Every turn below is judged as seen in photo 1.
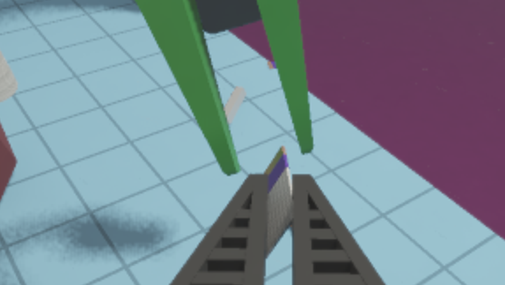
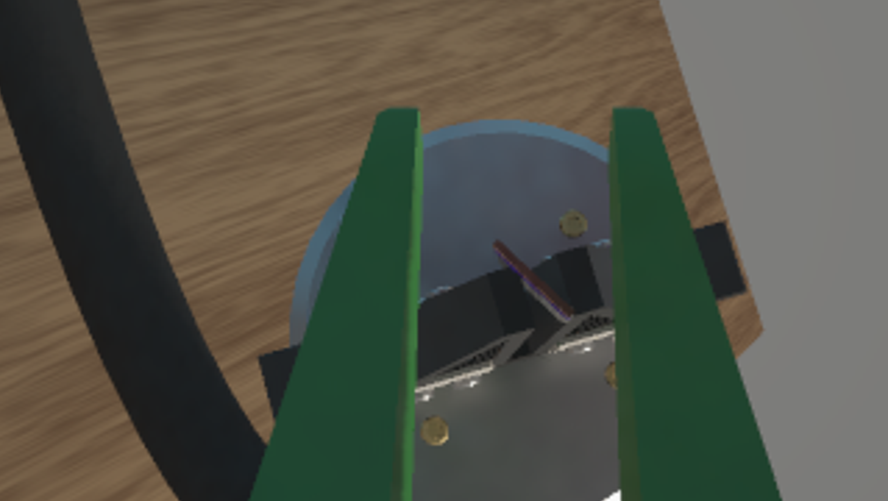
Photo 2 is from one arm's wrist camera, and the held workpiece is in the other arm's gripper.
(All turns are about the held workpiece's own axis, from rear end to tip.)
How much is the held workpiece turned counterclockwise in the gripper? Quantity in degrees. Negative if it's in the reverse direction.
-30

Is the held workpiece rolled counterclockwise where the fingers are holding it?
No

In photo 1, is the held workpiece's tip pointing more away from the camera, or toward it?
Away
